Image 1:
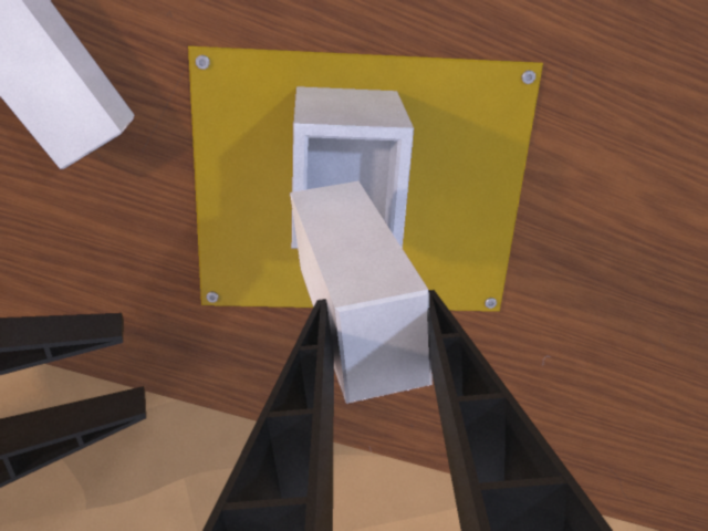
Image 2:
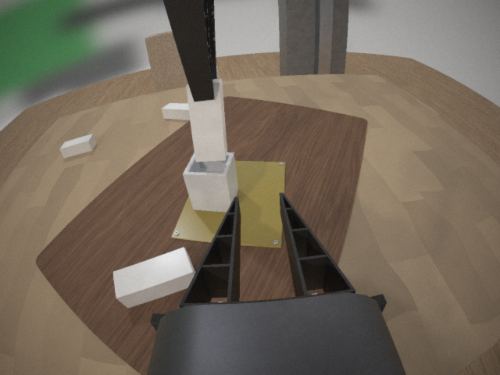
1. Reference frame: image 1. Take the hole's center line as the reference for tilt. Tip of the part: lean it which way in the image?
Right
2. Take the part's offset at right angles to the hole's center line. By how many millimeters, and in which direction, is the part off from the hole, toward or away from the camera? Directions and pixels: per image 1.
6.5 mm away from the camera
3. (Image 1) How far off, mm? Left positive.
8.5 mm
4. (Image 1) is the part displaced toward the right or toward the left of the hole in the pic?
toward the left
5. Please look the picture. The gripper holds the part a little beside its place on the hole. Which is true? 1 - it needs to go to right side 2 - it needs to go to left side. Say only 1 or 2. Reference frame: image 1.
1
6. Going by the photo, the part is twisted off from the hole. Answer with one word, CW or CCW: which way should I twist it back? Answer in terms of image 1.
CW
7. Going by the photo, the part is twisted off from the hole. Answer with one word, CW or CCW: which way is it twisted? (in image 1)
CCW
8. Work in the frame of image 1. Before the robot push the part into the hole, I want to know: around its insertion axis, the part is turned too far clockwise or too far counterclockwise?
Too far counterclockwise
